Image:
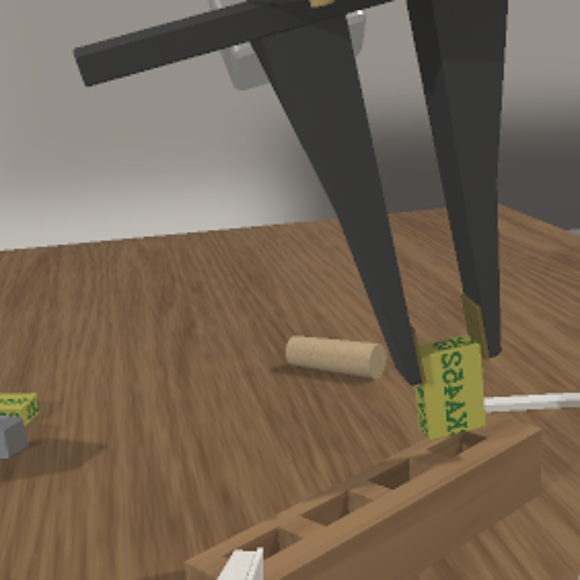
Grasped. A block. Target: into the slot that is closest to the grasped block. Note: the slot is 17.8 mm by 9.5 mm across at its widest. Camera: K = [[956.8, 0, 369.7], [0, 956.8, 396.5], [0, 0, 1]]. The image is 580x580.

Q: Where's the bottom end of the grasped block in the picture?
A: [452, 428]
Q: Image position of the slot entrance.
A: [457, 443]
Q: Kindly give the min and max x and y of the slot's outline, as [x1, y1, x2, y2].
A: [425, 430, 488, 457]
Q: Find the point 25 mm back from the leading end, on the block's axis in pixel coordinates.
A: [445, 345]
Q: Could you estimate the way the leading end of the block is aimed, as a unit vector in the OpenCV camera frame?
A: [0.12, 0.90, 0.42]
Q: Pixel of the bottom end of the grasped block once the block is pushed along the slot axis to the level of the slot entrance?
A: [453, 455]
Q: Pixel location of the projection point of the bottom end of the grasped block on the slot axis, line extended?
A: [456, 416]
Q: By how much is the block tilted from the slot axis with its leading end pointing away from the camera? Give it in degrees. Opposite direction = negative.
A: 4
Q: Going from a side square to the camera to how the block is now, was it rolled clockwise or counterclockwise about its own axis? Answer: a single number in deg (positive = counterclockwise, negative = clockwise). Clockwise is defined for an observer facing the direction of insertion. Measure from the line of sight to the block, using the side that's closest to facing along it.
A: 20
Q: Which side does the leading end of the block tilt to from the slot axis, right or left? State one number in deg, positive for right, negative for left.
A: 4
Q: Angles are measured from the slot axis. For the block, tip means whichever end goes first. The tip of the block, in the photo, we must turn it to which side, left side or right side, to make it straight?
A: left
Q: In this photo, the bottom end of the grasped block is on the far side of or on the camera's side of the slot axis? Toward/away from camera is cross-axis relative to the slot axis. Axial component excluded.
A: camera's side
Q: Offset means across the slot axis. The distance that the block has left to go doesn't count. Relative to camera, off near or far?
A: Near
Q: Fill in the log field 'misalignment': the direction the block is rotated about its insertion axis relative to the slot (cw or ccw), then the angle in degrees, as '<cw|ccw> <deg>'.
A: cw 30
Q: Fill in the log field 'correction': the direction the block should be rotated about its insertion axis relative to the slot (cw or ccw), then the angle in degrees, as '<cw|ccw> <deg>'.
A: ccw 30
